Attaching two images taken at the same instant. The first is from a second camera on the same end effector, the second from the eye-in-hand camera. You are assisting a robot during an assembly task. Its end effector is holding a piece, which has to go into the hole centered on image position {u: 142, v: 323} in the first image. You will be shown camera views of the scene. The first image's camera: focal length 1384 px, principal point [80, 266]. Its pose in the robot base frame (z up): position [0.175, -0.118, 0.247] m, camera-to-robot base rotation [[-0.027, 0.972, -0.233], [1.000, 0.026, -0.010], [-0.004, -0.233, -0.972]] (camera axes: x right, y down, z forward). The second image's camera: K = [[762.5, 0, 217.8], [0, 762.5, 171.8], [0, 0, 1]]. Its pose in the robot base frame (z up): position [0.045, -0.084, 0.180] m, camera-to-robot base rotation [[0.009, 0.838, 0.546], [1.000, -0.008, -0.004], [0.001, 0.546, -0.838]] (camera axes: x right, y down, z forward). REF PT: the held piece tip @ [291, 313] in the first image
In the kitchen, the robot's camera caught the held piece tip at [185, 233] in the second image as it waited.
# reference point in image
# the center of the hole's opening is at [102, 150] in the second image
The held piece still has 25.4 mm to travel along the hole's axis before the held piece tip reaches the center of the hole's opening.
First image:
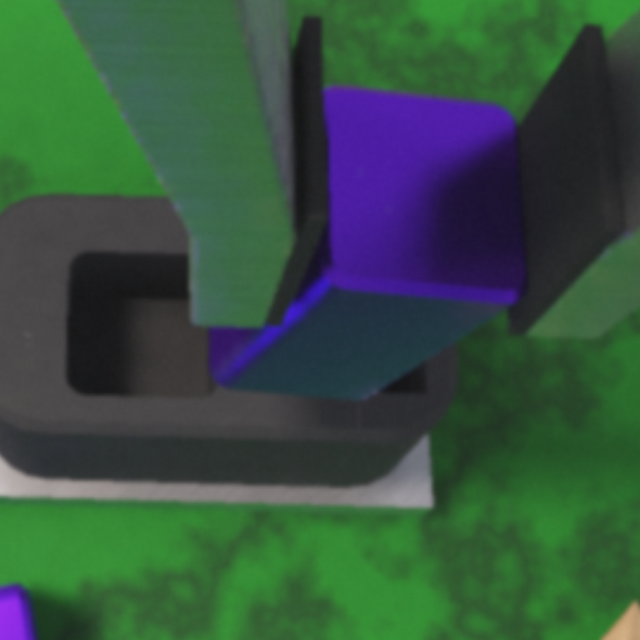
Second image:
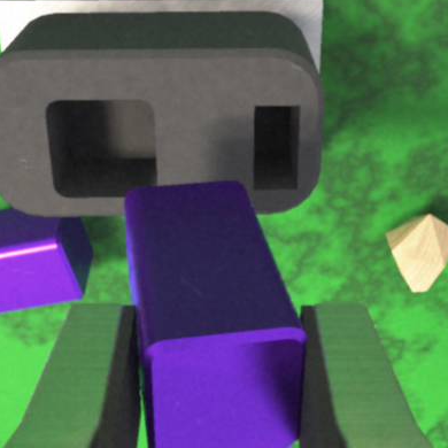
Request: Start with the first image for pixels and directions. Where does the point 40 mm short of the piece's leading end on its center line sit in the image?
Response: [403, 209]
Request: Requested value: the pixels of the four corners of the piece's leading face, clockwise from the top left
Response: [216, 234], [362, 248], [367, 395], [215, 382]
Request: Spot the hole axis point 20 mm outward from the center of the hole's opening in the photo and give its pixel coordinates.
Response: [148, 278]
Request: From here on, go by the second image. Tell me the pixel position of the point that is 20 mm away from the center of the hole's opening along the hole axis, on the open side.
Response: [88, 190]
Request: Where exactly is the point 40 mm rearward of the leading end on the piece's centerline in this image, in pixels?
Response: [220, 373]
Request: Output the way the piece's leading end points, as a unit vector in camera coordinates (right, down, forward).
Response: [-0.17, -0.45, 0.88]
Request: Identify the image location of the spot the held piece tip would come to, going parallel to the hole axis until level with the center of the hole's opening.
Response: [190, 176]
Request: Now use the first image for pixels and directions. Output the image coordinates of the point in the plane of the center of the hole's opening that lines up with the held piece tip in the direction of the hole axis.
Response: [267, 368]
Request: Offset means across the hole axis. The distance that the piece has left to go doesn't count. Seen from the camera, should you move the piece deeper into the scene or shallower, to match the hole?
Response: Deeper
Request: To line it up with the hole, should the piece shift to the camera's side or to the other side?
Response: the other side
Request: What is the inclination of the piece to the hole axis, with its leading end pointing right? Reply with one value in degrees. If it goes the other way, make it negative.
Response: -10
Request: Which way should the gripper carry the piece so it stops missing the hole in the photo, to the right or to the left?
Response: It should carry it to the left.
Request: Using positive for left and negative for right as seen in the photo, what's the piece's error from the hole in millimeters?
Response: -20 mm
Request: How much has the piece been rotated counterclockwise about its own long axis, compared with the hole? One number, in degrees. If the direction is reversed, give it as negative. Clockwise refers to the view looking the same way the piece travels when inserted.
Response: -1
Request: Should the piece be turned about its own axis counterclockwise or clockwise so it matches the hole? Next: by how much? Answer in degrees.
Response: counterclockwise, 1 degree
